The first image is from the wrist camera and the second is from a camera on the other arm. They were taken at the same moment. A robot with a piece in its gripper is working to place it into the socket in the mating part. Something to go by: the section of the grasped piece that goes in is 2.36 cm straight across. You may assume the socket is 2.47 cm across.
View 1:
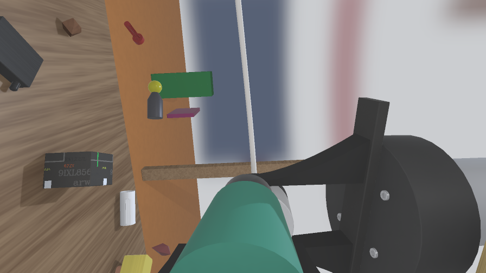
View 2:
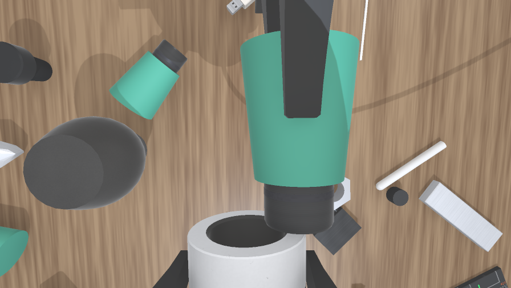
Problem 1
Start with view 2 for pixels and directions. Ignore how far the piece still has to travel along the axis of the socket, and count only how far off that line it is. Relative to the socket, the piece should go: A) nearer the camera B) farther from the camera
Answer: A
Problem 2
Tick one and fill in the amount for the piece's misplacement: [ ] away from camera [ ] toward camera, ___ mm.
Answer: Away from camera, 5 mm
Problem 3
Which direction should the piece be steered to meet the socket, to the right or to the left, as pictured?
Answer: It should be steered to the left.
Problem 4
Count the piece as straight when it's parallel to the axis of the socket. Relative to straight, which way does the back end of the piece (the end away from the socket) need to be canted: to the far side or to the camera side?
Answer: Camera side
